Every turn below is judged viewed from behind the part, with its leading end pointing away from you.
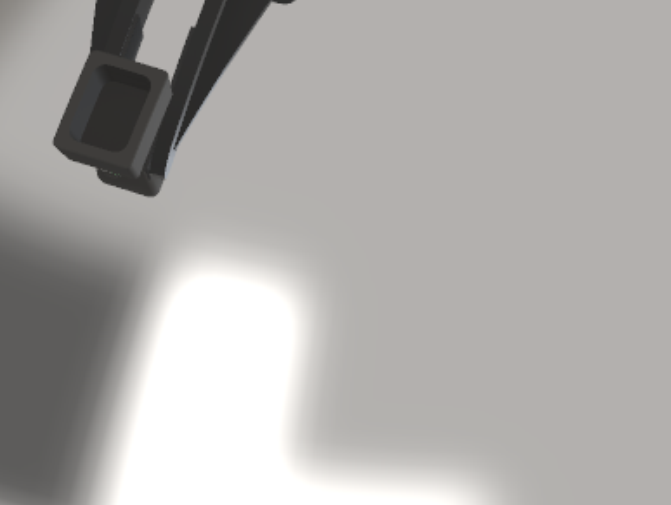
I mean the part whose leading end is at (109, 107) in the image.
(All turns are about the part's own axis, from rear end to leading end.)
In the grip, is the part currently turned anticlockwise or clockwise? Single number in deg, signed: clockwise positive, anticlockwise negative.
-5
